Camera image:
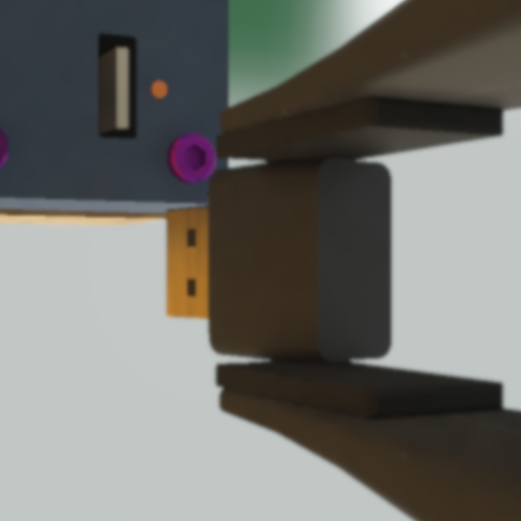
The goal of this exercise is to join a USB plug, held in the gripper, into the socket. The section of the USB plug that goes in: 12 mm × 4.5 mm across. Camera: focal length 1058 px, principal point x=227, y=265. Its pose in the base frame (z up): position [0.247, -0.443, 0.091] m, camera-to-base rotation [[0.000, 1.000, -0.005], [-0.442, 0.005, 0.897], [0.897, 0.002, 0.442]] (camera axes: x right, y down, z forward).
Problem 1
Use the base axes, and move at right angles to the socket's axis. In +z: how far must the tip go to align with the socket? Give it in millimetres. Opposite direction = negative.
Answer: -4.1
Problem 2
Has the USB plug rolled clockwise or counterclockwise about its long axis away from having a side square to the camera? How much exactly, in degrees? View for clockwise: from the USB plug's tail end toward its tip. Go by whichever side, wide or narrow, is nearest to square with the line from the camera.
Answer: Clockwise, 1°
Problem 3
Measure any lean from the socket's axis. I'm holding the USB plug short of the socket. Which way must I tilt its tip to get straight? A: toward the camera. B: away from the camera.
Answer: B
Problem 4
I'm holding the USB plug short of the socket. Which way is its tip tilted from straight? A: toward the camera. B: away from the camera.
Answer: A
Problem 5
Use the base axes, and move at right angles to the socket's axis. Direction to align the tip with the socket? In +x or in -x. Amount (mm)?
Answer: -x, 21.1 mm
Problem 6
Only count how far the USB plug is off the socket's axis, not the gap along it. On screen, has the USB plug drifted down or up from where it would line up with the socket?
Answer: Down
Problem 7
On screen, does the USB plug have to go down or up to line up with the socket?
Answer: Up
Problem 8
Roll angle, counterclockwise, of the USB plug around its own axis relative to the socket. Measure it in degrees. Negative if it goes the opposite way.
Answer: 0
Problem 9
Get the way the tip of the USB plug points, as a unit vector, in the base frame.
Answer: [0.00, 0.99, -0.14]
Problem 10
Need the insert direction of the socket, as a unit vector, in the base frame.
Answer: [0.00, 1.00, 0.00]
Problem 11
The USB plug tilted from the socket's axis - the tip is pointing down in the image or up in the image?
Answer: Up
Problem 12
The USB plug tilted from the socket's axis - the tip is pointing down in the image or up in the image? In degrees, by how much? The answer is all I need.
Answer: Up, 2°
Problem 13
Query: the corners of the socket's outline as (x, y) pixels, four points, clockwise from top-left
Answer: x=98, y=32, x=136, y=36, x=136, y=139, x=98, y=137
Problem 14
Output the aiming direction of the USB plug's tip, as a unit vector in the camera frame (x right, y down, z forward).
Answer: [-0.56, 0.01, 0.83]
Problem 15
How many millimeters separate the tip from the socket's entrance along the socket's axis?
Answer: 9.6 mm
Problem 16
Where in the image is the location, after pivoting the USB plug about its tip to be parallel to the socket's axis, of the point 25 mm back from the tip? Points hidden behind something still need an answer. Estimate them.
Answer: x=292, y=261
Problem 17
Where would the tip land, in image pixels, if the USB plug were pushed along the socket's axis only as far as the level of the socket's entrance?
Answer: x=149, y=263
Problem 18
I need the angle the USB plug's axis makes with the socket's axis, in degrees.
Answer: 8°
